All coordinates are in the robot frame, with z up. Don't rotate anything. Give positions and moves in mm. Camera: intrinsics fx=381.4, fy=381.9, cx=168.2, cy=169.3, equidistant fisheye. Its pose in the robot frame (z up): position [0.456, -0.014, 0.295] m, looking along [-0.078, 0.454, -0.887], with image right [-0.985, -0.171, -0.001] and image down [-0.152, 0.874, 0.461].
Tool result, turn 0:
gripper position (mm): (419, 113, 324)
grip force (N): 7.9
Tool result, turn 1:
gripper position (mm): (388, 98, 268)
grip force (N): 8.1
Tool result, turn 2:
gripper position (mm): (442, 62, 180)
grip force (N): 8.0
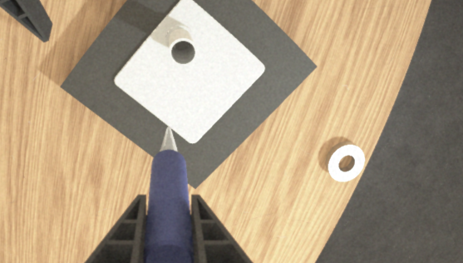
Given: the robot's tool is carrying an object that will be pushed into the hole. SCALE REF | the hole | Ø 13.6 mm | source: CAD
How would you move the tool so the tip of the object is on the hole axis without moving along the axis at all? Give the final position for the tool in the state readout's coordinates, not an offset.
(441, 18, 180)
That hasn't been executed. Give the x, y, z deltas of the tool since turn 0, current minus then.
(23, -51, -144)
